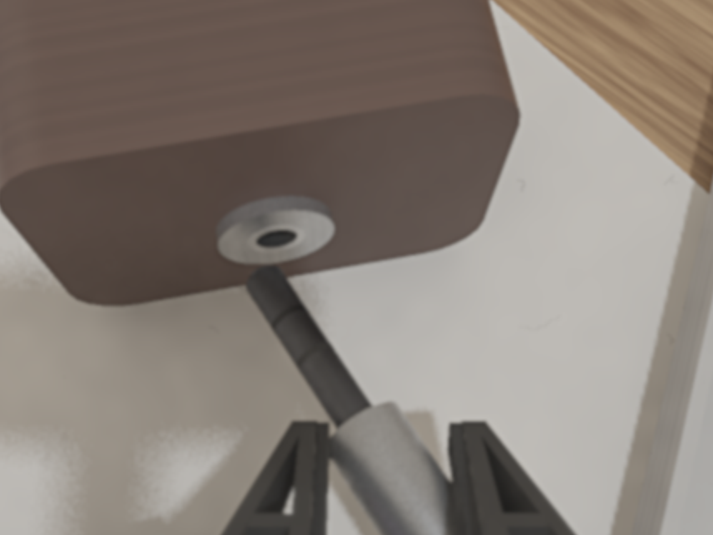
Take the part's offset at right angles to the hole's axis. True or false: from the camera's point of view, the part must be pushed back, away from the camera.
False

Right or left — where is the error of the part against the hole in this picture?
Left

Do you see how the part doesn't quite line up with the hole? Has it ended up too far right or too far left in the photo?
It's ended up too far left.

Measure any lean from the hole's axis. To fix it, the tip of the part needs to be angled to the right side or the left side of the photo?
It needs to be angled to the right side.

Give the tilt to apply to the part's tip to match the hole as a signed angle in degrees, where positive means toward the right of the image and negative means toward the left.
+20°

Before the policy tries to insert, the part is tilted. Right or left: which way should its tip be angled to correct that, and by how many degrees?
Right, 20 degrees

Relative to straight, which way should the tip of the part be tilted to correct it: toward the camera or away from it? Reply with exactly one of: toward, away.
toward
